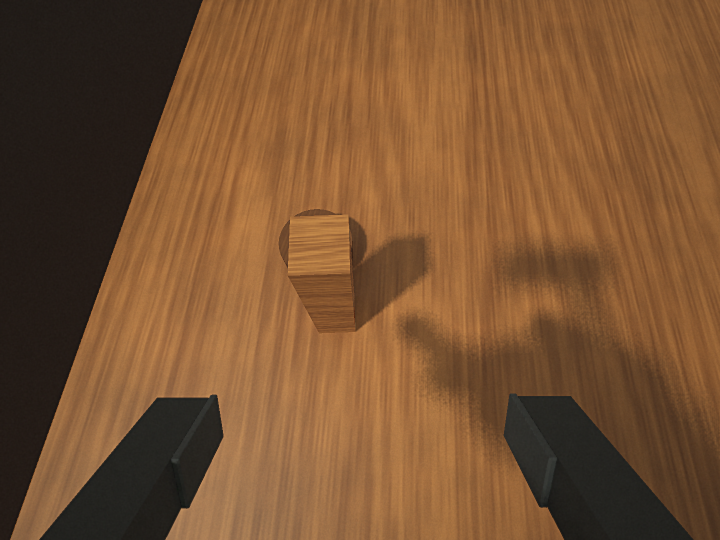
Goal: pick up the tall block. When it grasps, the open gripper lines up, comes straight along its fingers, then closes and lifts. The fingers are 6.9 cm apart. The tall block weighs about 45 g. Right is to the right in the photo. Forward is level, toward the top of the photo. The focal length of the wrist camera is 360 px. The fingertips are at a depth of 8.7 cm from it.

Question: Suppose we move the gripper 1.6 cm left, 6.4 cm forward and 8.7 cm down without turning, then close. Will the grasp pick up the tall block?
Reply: Yes.

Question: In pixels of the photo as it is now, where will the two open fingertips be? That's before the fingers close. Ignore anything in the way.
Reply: [268, 286] and [397, 285]

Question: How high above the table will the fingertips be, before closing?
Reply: 6.4 cm
